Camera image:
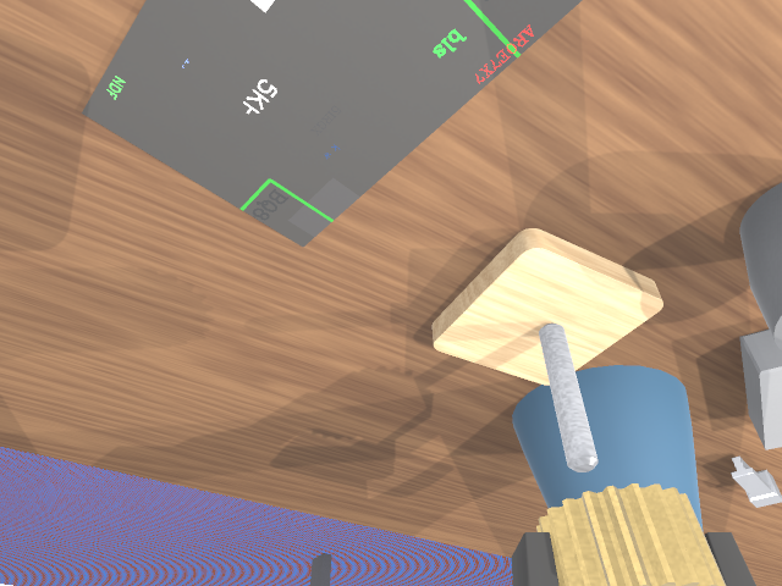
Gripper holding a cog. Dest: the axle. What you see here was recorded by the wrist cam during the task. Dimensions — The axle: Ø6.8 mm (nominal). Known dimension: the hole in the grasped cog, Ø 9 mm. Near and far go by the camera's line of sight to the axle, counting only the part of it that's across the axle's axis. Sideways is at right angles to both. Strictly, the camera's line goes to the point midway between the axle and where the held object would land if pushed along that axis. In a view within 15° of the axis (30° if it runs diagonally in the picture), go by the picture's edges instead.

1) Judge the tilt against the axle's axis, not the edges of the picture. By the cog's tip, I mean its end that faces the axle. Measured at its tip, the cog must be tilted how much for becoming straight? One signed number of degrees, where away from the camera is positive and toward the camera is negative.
-2°
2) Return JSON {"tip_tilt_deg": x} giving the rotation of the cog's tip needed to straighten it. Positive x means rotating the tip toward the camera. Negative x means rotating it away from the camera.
{"tip_tilt_deg": 2}
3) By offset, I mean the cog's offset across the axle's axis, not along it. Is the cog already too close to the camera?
Yes
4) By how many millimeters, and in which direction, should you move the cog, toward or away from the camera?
7.4 mm away from the camera
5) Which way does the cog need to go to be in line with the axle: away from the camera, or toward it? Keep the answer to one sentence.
It needs to go away from the camera.
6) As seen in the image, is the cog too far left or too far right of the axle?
Too far right
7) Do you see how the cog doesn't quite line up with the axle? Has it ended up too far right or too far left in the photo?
It's ended up too far right.
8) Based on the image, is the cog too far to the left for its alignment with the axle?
No
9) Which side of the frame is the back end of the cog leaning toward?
Right
